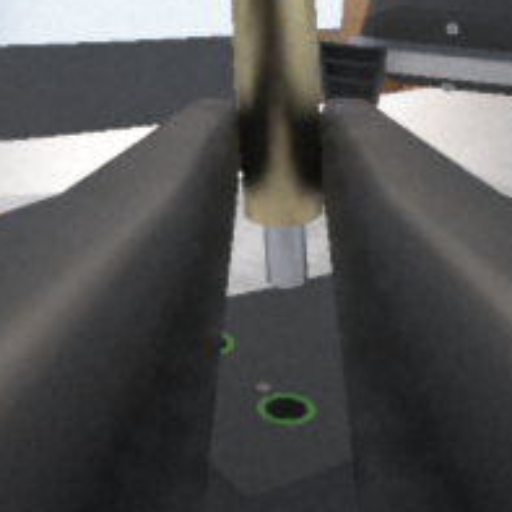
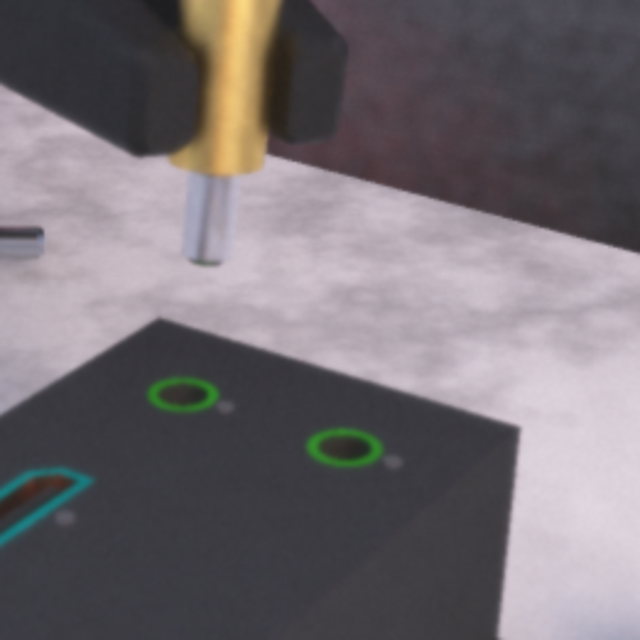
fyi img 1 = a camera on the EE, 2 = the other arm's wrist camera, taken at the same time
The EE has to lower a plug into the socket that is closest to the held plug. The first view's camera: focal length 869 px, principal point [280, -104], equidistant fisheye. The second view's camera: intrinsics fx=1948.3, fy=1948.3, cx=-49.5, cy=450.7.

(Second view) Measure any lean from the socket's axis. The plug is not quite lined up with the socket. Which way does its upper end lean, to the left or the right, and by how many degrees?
To the right, 4°
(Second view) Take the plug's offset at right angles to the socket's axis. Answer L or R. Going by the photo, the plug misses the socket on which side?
R
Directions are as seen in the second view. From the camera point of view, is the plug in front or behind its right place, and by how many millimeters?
In front, 3.0 mm
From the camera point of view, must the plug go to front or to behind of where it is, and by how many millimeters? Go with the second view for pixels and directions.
To behind, 3.0 mm
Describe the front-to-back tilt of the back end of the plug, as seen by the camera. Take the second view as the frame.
Leaning away from the camera
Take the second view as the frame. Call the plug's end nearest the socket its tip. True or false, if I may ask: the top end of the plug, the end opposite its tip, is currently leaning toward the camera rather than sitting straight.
False
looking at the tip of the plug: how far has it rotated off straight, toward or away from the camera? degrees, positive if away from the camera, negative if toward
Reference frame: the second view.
-6°
